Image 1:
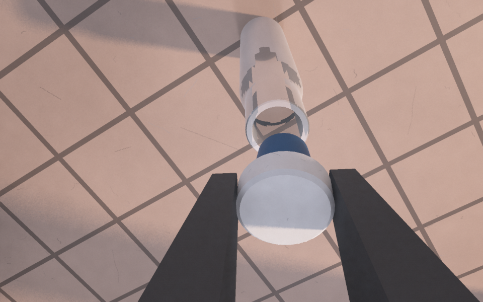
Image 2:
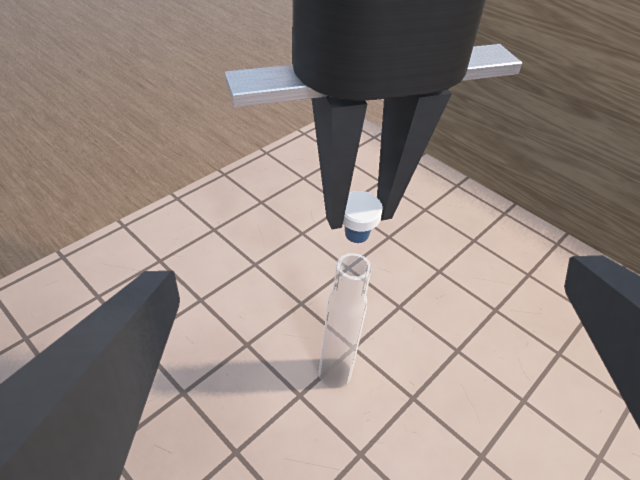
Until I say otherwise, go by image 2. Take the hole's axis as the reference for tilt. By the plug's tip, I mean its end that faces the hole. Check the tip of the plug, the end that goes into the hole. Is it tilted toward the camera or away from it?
Away from it

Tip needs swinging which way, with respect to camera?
Toward the camera.

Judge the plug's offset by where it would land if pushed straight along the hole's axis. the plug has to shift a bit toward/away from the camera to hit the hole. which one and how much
toward, 3.1 mm

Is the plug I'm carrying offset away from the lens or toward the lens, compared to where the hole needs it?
It's offset away from the lens.

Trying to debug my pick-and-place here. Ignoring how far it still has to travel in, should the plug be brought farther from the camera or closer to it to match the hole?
Closer

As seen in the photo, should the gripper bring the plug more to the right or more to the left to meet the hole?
It should bring it more to the right.
